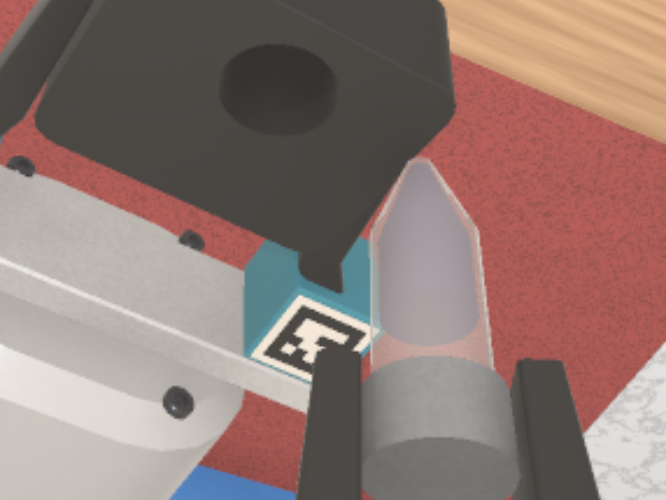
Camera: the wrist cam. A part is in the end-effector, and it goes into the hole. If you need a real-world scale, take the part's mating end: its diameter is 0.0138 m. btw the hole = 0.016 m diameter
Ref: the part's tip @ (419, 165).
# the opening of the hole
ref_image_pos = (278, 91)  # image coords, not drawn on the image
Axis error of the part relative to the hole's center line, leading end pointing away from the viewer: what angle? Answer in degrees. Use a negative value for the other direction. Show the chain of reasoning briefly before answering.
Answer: Leading end at (419, 165)
30 mm back along its center line: (431, 365)
If it were straight, that would be at (430, 357)
The difference has a component of 8.0 px away from the viewer
At about 5.38 px/mm, that's 8.0 / 5.38 = 1.5 mm
Its rear end leans asin(1.5 / 30) = 3° that way, so its leading end points toward the viewer
=> -3

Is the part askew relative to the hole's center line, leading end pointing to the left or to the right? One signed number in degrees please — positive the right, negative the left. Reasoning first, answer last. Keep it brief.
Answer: Leading end at (419, 165)
30 mm back along its center line: (431, 365)
If it were straight, that would be at (430, 357)
The difference has a component of 1.7 px to the right
At about 8.93 px/mm, that's 1.7 / 8.93 = 0.2 mm
Its rear end leans asin(0.2 / 30) = 0° that way
=> 0

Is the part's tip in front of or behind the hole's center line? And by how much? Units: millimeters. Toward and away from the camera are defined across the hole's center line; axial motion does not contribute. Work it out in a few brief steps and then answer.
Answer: Leading end at (419, 165), hole at (278, 91)
Gap along the axis ≈ 0.9 mm
Pushed straight in, it lands at (419, 161)
Its miss has a component of 66.1 px away from the viewer
Scale that way ≈ 5.5 px/mm
Offset = 66.1 / 5.5 = 12.0 mm
=> behind, 12.0 mm

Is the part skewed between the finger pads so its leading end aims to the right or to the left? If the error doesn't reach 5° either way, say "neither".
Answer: neither

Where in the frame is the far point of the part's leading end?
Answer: (418, 174)

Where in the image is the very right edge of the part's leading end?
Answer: (432, 165)

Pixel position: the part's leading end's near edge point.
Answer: (420, 156)

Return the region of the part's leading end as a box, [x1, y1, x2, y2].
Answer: [406, 156, 432, 174]

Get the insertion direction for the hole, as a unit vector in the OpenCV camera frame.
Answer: [0.05, -0.58, 0.81]

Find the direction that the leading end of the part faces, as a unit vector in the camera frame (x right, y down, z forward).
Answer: [0.05, -0.62, 0.78]

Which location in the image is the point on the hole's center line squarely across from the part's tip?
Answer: (278, 95)

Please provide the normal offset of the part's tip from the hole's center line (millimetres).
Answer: 22.4 mm
